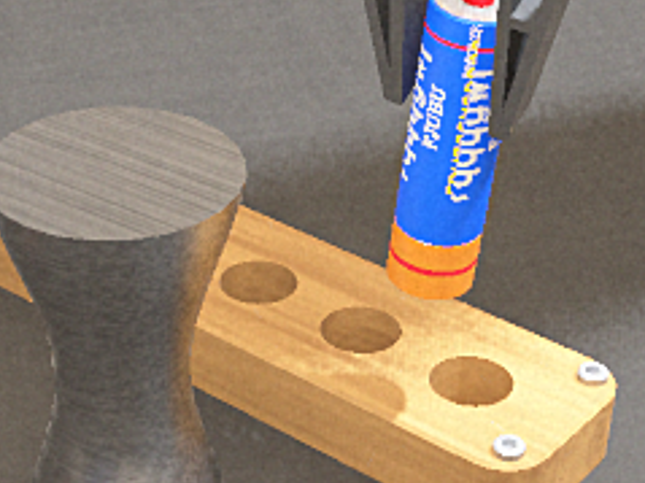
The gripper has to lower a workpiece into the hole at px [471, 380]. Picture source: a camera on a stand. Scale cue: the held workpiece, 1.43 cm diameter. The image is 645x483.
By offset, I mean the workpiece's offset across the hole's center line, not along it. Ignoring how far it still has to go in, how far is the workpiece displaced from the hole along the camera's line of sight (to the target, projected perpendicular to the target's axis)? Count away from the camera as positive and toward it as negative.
-6.7 mm
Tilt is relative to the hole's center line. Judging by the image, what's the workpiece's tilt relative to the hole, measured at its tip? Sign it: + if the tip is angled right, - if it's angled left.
-4°
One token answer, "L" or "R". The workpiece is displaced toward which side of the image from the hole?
L
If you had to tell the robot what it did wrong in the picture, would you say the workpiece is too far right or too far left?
I'd say it's too far left.
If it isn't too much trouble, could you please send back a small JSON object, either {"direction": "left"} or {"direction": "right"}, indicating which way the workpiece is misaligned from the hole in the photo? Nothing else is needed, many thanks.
{"direction": "left"}
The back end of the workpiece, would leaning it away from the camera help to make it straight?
Yes
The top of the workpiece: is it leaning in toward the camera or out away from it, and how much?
In toward the camera, 2 degrees
